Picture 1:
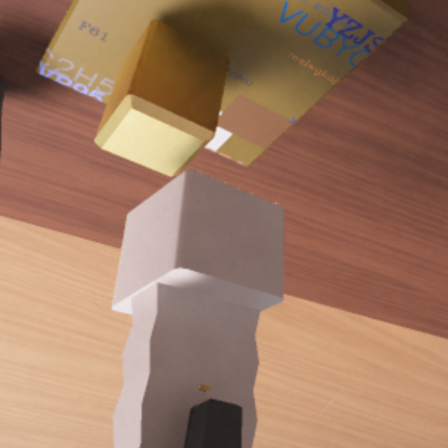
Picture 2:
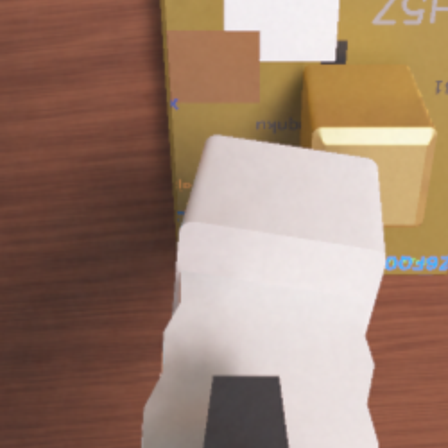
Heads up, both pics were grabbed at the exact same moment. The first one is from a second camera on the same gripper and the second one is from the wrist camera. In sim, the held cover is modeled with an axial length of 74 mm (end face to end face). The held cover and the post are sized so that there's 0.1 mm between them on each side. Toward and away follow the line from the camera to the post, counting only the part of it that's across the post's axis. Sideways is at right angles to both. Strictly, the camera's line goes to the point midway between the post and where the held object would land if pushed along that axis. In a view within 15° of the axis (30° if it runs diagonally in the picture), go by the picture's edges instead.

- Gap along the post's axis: 11 mm
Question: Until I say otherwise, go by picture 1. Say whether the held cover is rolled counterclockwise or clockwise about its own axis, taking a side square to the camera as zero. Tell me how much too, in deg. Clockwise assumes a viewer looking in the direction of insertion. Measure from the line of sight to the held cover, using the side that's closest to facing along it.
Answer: Clockwise, 32 degrees
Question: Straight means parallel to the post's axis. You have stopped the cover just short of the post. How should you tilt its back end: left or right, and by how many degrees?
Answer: Left, 5°
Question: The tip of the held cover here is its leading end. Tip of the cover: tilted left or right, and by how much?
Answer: Left by 5°
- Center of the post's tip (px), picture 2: (371, 186)
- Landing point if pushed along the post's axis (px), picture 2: (277, 179)
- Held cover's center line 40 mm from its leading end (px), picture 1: (191, 390)
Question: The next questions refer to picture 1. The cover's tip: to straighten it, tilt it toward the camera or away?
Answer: Away, by 3°.
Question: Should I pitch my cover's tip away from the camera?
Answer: Yes.
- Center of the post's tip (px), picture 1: (152, 144)
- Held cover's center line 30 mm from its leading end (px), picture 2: (265, 353)
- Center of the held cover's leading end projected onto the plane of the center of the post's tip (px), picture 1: (213, 175)
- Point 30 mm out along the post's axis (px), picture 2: (401, 307)
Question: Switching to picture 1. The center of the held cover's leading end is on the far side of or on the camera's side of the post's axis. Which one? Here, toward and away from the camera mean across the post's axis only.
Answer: Far side
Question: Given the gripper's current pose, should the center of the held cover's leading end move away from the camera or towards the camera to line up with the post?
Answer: Towards
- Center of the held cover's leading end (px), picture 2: (280, 215)
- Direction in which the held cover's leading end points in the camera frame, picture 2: [0.10, -0.54, 0.84]
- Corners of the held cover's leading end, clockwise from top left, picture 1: (124, 215), (189, 166), (287, 207), (220, 247)
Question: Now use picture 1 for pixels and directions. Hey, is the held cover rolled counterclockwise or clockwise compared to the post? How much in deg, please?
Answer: Clockwise, 7 degrees
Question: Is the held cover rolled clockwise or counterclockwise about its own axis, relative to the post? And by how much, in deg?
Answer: Clockwise, 7 degrees
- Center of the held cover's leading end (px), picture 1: (206, 211)
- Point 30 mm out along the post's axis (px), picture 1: (120, 261)
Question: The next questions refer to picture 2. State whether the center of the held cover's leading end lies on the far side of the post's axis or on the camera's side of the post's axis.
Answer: Camera's side
